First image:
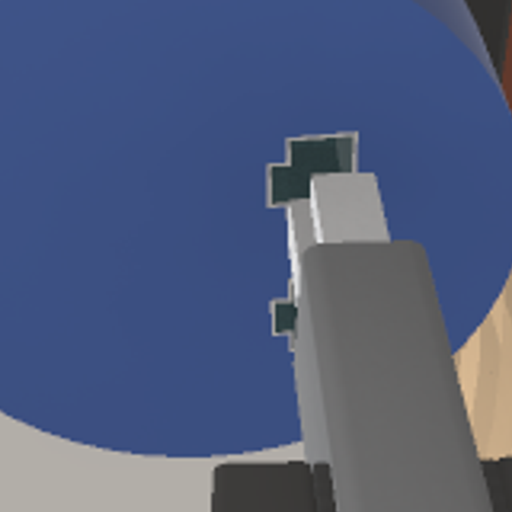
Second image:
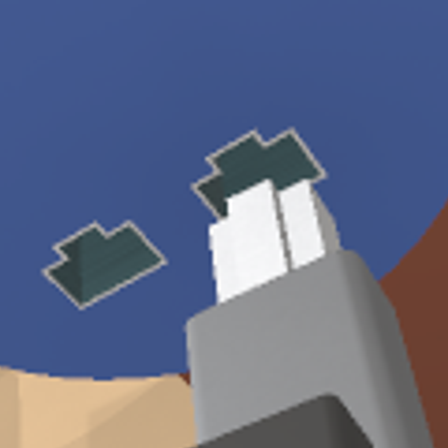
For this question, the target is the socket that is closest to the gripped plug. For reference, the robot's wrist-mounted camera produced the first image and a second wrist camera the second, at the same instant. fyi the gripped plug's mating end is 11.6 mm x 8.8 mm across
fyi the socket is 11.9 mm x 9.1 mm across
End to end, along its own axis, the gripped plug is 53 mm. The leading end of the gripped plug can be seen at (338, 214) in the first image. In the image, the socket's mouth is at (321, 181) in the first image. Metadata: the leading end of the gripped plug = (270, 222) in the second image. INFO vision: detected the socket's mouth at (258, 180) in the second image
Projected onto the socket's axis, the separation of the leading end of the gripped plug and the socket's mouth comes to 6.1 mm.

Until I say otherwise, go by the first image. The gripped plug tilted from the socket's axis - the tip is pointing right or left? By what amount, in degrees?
0.0 degrees
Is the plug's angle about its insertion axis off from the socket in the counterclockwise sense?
No.
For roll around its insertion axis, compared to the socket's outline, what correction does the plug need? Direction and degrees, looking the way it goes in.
Counterclockwise 3.4°
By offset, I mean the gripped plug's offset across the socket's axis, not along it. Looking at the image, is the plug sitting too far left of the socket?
No
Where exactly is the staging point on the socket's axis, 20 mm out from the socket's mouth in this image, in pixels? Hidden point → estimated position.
(342, 301)
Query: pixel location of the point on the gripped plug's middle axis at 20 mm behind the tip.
(362, 343)
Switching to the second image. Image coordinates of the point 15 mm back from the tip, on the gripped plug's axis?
(289, 318)
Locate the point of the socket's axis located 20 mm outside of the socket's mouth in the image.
(281, 303)
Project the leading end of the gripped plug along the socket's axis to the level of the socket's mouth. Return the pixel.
(264, 187)
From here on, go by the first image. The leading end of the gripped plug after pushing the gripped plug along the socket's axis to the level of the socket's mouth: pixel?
(332, 180)
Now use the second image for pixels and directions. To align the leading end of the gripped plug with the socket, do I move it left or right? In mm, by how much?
0.5 mm left
